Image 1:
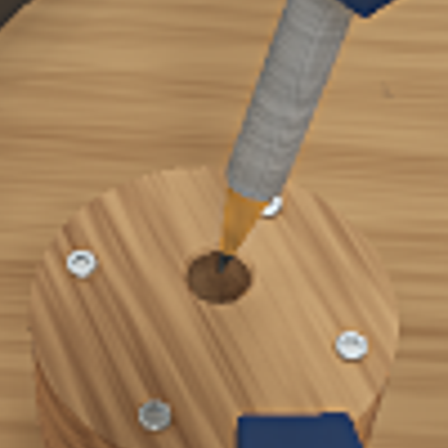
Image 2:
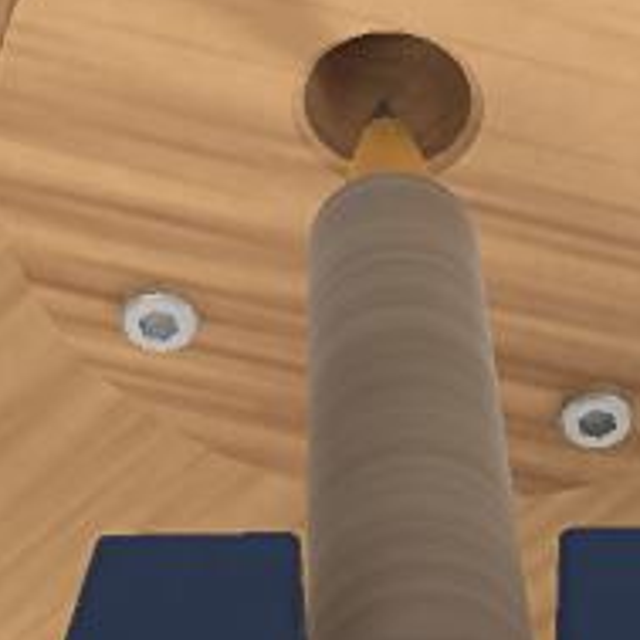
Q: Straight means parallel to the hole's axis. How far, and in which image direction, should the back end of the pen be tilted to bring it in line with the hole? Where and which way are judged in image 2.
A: 1.6° to the left
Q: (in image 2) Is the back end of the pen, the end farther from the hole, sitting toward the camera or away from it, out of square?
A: Toward the camera
